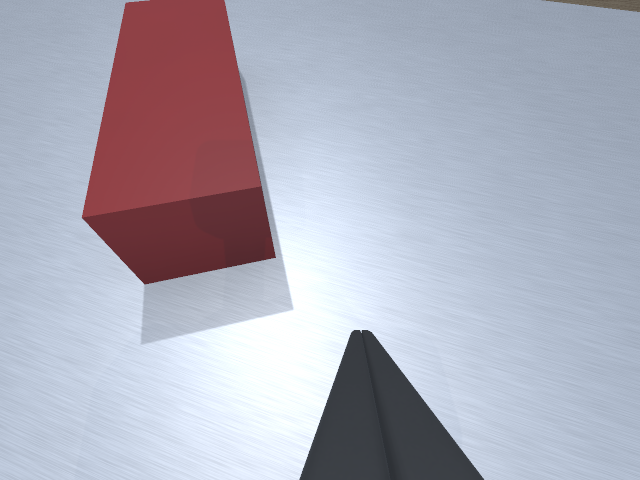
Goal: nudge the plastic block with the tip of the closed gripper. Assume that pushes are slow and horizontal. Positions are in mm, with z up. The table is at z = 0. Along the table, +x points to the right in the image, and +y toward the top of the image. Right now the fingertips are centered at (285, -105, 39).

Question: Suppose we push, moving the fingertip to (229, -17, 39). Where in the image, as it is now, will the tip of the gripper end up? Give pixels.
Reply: (209, 124)

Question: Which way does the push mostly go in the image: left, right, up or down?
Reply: up

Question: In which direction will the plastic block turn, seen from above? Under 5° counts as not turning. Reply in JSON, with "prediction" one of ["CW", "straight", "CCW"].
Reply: {"prediction": "straight"}
